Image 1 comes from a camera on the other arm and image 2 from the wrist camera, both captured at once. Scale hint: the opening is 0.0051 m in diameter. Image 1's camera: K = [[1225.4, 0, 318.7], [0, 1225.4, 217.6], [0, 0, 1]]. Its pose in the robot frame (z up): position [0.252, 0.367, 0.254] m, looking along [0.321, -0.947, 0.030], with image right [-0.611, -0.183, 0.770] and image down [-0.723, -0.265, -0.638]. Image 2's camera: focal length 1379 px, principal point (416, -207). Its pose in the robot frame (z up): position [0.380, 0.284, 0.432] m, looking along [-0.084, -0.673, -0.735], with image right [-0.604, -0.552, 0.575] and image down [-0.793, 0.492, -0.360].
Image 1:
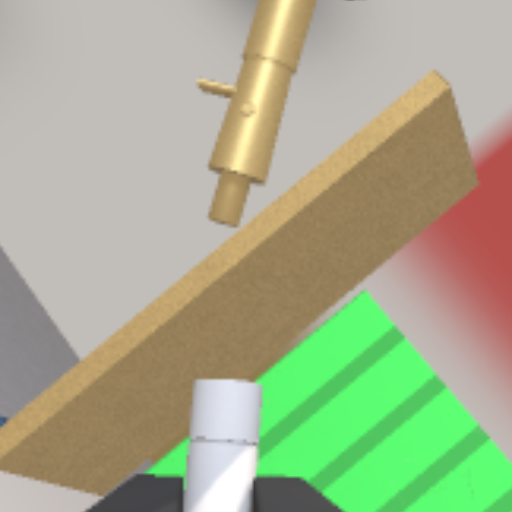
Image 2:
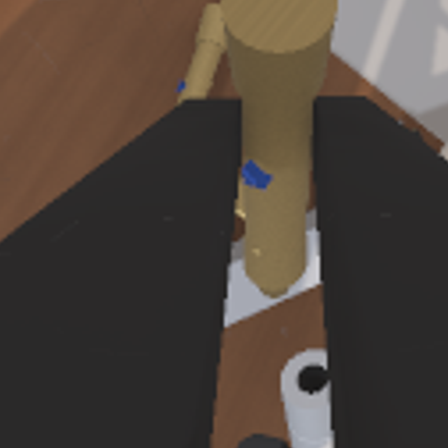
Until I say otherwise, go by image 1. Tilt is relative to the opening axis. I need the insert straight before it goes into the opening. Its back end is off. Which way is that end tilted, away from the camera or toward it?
Toward the camera.
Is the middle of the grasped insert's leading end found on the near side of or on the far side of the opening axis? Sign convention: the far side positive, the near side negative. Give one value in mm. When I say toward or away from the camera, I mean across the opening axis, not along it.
-1.0
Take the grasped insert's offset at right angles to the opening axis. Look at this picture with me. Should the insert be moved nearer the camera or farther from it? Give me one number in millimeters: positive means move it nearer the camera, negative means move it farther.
-1.0 mm
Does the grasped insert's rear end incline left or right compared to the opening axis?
Right
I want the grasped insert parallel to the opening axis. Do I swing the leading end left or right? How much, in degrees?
11 degrees right
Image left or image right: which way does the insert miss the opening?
Image left
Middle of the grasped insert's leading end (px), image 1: (222, 222)
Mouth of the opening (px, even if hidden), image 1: (228, 383)
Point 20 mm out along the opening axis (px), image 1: (239, 250)
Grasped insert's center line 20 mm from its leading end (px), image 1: (259, 96)
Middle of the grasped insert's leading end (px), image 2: (274, 283)
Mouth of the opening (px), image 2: (312, 378)
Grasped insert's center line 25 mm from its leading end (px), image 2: (276, 198)
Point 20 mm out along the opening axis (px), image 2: (298, 298)
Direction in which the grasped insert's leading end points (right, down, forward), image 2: [-0.08, 0.70, 0.71]
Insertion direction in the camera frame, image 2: [0.06, 0.83, 0.56]
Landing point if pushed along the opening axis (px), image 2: (292, 380)
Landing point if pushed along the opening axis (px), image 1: (208, 381)
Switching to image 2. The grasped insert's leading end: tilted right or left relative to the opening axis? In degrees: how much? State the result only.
5 degrees left
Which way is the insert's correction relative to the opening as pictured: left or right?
Right
